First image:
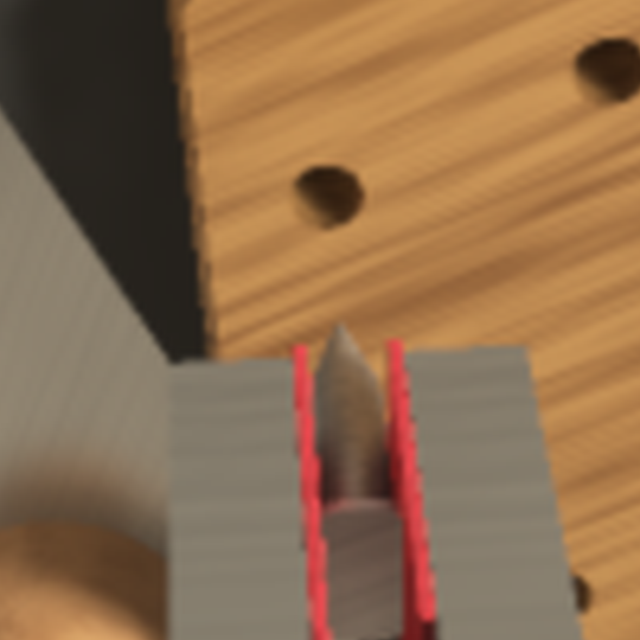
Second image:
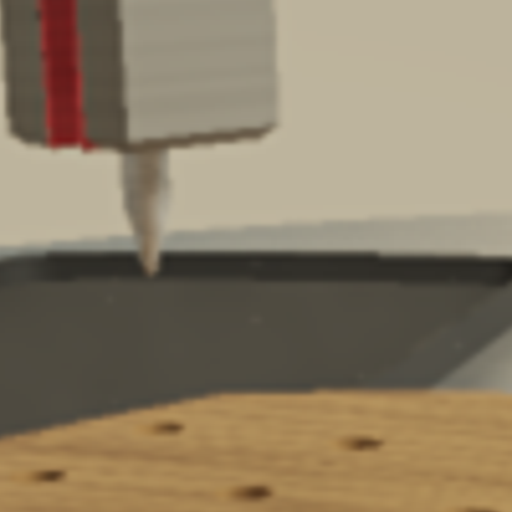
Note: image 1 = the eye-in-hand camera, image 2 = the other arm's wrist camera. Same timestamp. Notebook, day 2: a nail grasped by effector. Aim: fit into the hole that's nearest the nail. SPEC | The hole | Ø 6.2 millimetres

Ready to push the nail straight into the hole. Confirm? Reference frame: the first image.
Yes. It's lined up and straight, so slide it straight in.
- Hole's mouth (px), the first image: (326, 197)
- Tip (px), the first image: (338, 327)
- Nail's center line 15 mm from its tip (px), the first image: (349, 450)
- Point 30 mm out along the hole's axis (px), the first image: (347, 423)
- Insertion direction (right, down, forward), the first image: [-0.05, -0.63, 0.78]
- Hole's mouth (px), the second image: (158, 428)
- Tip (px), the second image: (150, 273)
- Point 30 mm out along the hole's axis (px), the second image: (144, 172)
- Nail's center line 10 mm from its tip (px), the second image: (146, 187)
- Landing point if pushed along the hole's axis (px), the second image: (159, 428)
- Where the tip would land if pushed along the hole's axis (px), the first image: (326, 197)
